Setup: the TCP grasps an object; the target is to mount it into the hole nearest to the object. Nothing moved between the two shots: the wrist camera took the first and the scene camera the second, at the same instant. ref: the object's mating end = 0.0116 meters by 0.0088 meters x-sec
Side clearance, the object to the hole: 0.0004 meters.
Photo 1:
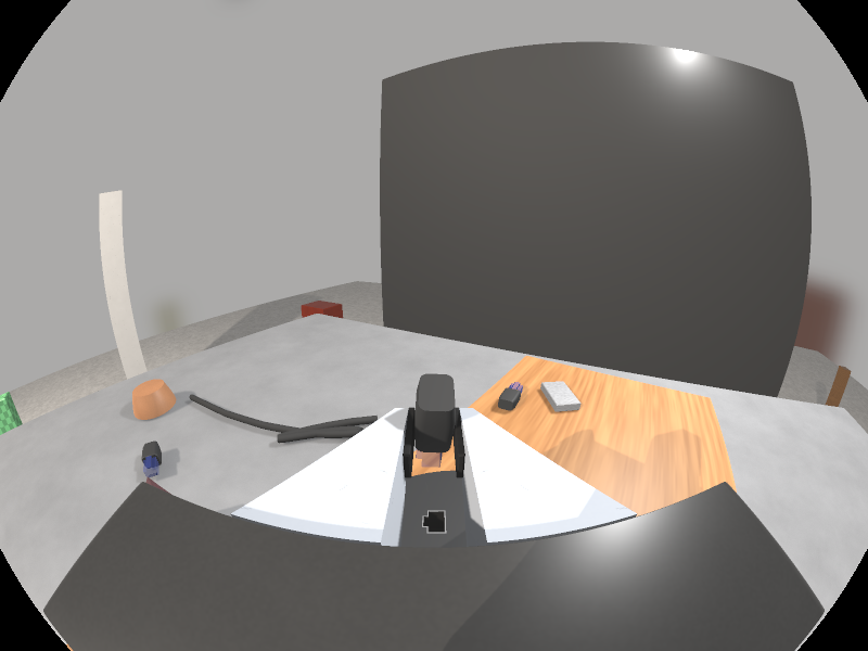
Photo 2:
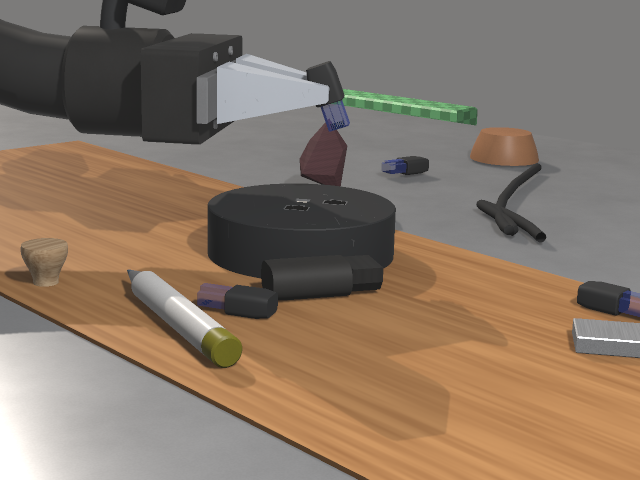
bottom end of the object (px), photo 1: x=431, y=453
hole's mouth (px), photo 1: x=436, y=521
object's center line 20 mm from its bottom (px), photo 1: x=433, y=424
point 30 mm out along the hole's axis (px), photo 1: x=436, y=478
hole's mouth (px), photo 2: x=334, y=202
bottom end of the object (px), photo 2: x=339, y=127
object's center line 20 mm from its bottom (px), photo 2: x=327, y=93
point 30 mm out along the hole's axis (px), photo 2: x=336, y=150
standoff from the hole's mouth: 4.23 cm
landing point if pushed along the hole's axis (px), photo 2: x=337, y=201
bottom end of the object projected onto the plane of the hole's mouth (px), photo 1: x=431, y=519
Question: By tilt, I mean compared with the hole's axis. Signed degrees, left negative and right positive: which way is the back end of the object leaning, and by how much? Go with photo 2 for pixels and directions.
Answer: -20°
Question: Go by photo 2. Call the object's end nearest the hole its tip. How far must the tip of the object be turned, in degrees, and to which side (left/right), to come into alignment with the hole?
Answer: 20 degrees, left
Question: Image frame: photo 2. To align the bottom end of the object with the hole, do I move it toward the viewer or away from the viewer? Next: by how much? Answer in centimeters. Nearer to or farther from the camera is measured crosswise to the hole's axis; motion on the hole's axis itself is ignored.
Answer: toward, 0.20 cm
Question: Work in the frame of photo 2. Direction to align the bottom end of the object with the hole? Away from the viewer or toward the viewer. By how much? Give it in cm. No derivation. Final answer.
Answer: toward, 0.20 cm
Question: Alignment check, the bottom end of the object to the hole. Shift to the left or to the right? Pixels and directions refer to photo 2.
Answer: left
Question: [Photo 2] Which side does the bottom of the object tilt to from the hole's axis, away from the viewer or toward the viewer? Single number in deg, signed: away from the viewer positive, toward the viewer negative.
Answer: 0
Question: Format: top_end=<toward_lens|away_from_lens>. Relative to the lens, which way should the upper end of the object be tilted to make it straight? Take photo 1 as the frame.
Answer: top_end=away_from_lens
